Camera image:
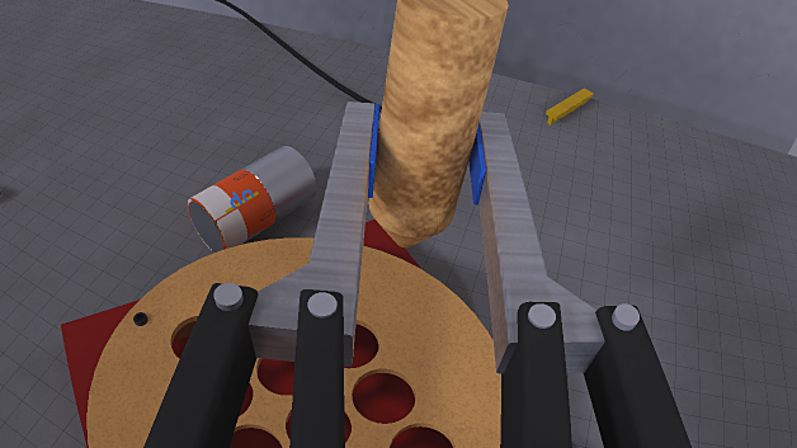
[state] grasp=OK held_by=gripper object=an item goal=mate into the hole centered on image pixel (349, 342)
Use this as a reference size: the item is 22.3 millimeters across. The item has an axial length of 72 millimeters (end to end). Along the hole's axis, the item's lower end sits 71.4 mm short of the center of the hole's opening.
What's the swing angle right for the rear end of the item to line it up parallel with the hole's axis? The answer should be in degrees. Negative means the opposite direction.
-3

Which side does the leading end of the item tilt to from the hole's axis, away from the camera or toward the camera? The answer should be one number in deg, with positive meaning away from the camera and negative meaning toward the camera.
0

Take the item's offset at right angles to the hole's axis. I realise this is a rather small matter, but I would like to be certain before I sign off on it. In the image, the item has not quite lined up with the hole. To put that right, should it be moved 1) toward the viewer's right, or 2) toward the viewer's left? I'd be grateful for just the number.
2

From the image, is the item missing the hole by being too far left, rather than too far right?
No

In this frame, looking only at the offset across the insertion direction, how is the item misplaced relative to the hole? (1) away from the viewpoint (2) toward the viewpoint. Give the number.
2

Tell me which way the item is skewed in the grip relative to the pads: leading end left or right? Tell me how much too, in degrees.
3° left
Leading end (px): [404, 241]
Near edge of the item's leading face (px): [404, 247]
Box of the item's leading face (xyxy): [395, 234, 413, 247]
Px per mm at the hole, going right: 2.6
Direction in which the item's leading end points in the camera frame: [-0.13, 0.80, 0.59]
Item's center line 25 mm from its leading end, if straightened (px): [412, 171]
